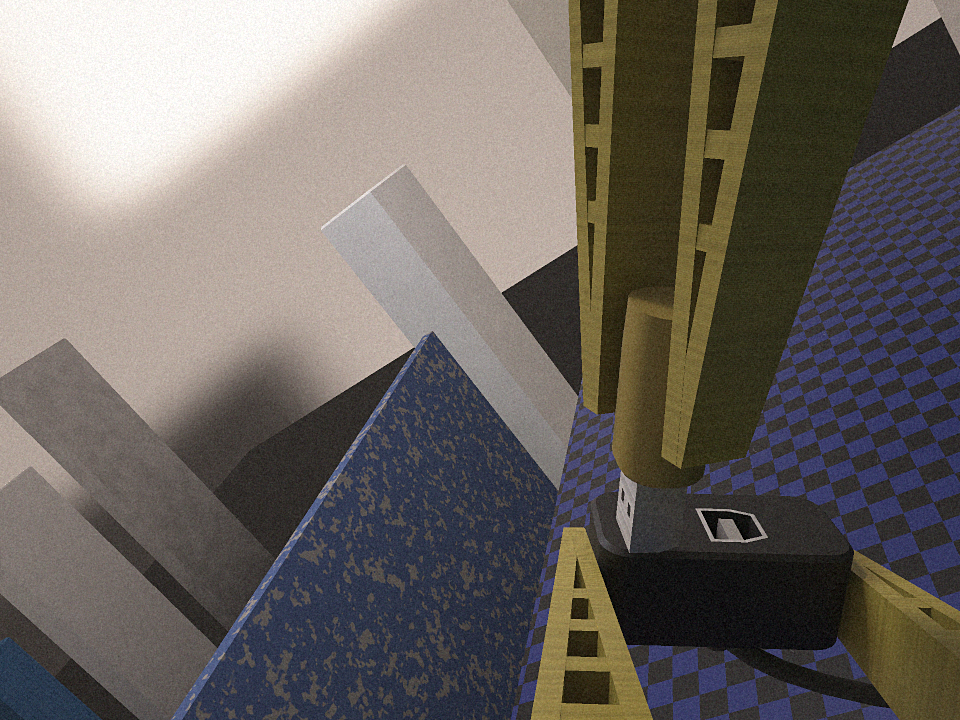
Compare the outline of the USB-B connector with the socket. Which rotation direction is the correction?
Clockwise
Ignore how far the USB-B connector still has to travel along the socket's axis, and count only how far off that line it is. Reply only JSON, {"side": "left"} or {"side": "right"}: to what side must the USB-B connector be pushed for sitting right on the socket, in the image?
{"side": "right"}
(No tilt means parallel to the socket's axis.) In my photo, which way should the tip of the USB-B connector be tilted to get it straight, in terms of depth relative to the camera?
Toward the camera
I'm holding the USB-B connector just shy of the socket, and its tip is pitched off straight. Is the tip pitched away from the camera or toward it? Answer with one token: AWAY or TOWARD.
AWAY
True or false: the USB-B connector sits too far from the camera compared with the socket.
False
